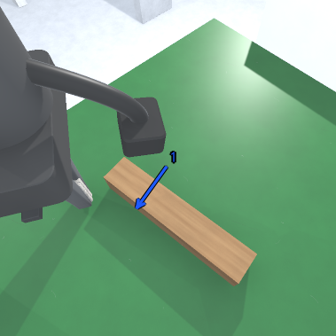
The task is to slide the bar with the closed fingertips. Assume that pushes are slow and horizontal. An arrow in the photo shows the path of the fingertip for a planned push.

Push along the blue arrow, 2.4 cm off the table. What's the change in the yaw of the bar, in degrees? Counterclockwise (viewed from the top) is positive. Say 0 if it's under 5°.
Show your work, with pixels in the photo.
The push goes from [166, 167] to [137, 207].
In the photo, it goes mostly down.
The center of mass is at [175, 217].
The push's line passes left of the center of mass.
Pushing down, left of the center of mass, turns it counterclockwise.
Answer: 27
